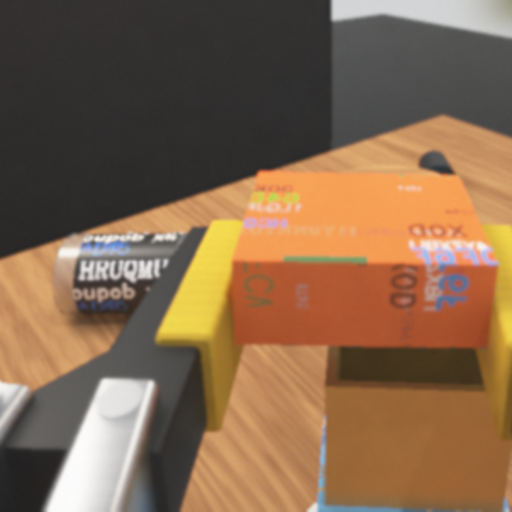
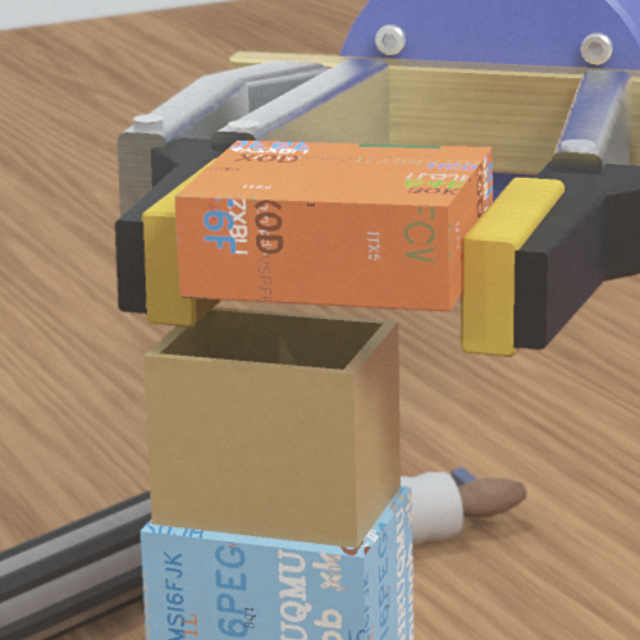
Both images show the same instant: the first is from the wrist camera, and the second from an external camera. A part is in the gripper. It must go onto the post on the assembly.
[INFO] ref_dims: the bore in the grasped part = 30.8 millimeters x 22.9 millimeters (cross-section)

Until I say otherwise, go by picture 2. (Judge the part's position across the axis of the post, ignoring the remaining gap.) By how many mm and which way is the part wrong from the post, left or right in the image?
9.2 mm right

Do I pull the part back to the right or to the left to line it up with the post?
left

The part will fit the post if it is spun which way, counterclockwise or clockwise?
clockwise

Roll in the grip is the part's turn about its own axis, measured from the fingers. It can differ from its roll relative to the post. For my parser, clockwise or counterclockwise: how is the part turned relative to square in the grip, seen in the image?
counterclockwise

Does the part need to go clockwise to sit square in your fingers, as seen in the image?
Yes

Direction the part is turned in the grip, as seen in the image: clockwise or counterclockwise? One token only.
counterclockwise

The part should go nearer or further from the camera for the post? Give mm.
Further, 2.9 mm.
